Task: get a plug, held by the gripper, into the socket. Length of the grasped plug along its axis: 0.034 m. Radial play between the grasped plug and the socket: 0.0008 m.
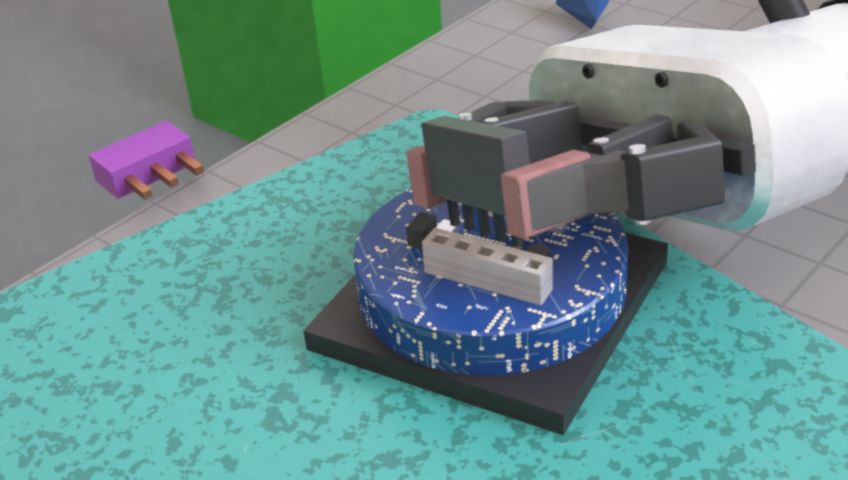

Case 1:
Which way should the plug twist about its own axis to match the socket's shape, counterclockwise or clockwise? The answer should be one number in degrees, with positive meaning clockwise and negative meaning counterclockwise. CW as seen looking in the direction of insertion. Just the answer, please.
-25.5
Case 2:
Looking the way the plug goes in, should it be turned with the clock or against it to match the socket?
Against it
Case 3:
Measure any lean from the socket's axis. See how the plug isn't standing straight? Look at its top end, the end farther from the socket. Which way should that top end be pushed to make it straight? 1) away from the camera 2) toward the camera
2
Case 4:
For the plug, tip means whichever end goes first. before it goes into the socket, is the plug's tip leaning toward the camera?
yes
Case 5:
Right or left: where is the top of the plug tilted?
left
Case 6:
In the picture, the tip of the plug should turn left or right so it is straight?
left
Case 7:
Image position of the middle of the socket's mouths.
(486, 250)
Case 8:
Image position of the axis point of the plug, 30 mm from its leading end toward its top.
(473, 140)
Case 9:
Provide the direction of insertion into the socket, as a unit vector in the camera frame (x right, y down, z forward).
[0.07, 0.81, 0.59]
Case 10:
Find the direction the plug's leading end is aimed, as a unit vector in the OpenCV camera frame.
[0.14, 0.94, 0.32]
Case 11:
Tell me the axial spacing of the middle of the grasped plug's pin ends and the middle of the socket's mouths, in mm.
6.1 mm
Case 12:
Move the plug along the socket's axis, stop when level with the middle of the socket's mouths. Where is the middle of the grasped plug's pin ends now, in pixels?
(486, 250)
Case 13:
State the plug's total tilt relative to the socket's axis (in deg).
17.5°
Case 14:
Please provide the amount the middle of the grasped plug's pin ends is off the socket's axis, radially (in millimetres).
0.0 mm
